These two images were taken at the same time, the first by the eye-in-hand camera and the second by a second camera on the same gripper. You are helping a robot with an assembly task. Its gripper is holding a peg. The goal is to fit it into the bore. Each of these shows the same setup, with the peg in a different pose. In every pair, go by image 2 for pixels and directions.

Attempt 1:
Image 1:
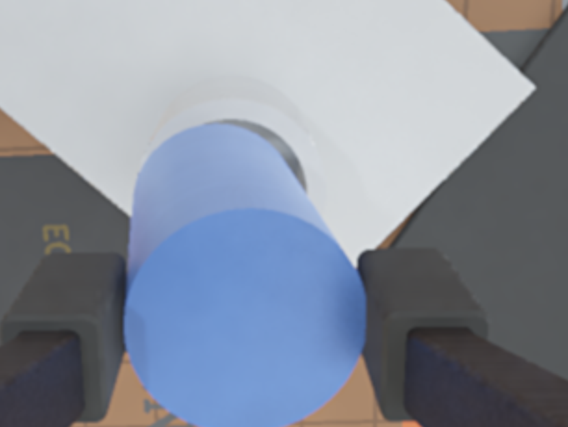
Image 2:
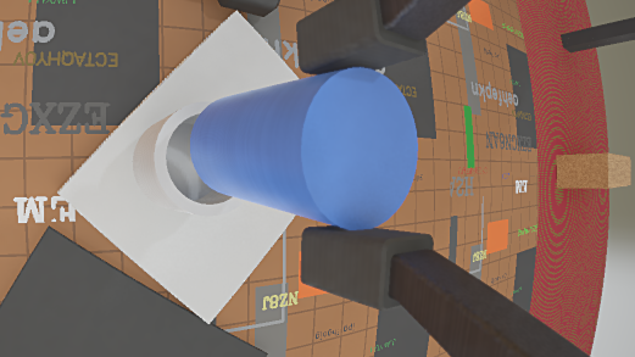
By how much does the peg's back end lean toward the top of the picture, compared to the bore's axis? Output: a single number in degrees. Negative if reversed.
-5.4
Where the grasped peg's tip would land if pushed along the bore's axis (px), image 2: (216, 149)

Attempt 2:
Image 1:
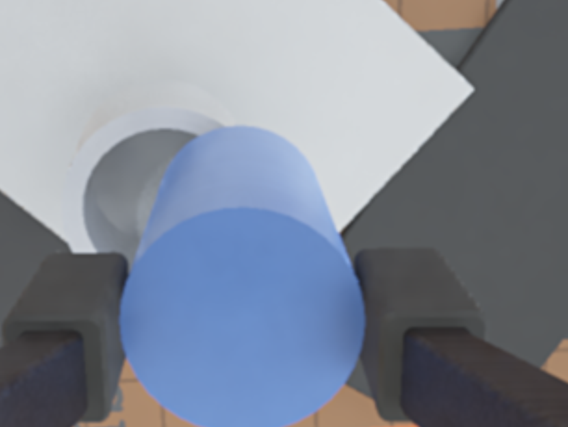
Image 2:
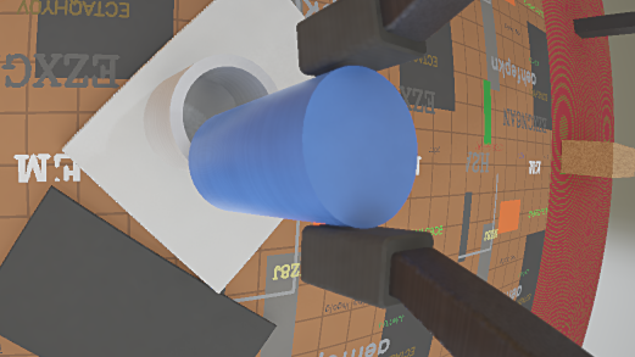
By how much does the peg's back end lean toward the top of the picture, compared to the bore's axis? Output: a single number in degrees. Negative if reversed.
5.4
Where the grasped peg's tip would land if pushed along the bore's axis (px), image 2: (231, 160)

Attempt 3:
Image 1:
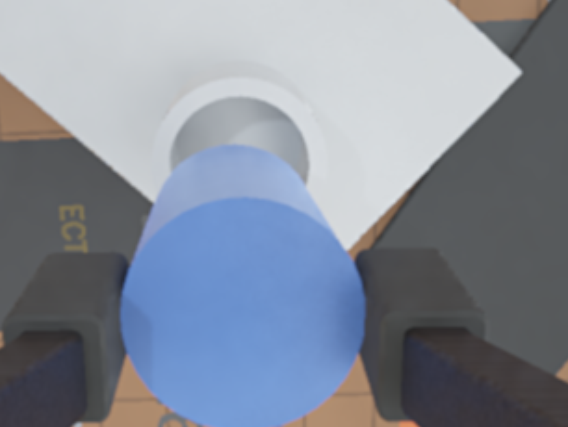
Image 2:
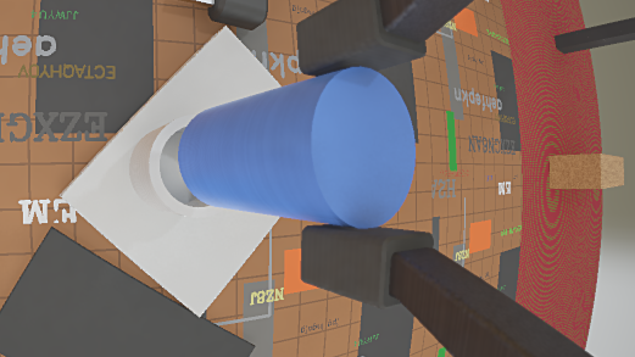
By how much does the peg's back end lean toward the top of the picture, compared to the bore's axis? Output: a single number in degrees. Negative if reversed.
-2.1
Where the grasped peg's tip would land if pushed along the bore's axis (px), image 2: (189, 162)

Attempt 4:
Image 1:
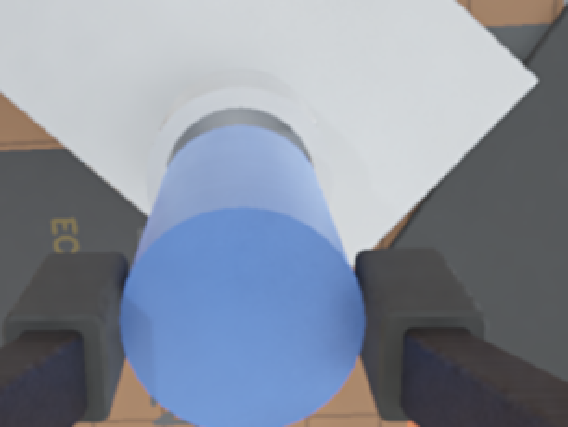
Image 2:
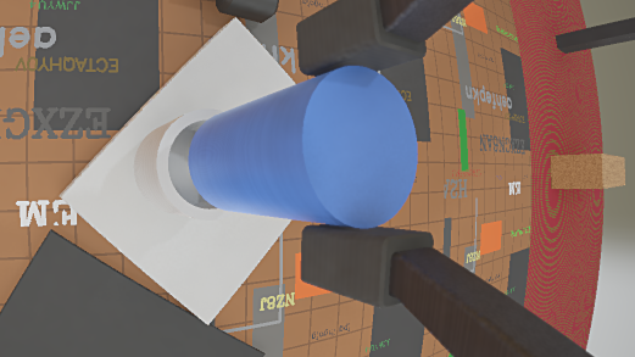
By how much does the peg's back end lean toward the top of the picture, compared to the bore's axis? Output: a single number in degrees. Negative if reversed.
0.0
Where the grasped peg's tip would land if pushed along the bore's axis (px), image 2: (211, 164)
